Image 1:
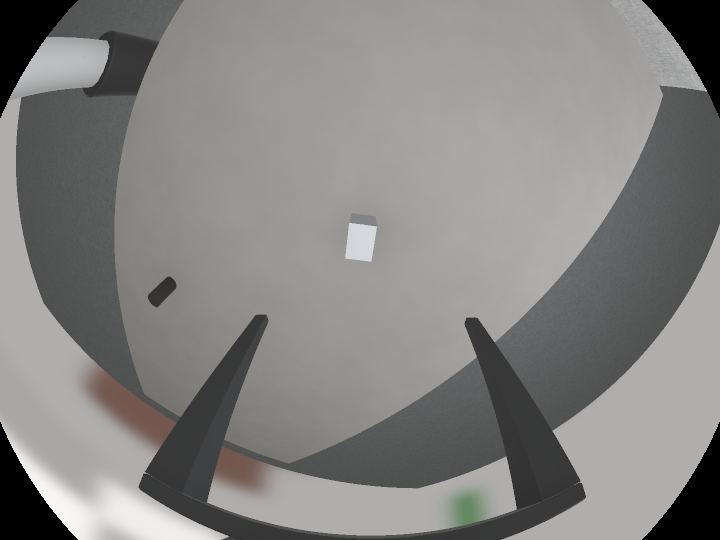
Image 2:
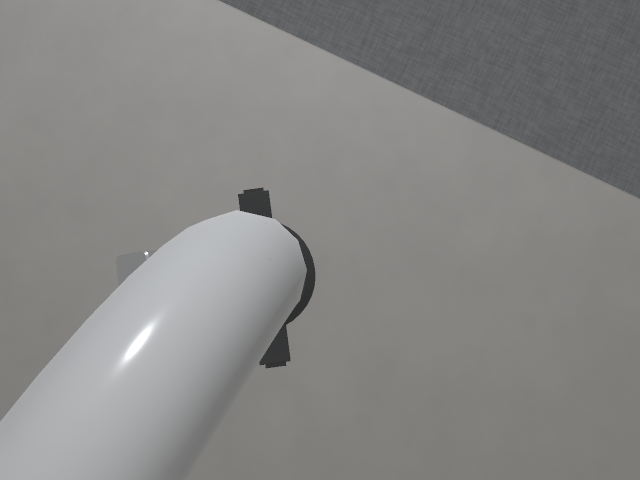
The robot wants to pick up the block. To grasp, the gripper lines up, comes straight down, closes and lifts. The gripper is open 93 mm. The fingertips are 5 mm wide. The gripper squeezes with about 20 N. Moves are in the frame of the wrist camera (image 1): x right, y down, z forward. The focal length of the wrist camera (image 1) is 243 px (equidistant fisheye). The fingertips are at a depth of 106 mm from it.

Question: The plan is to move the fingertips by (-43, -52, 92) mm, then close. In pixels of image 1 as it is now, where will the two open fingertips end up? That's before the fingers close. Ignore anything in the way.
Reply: (260, 236) and (367, 235)

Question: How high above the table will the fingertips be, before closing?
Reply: 14 mm

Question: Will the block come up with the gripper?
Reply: No

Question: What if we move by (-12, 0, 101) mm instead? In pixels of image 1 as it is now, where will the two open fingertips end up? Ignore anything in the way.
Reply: (296, 295) and (403, 297)

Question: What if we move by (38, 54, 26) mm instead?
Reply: (350, 395) and (491, 387)
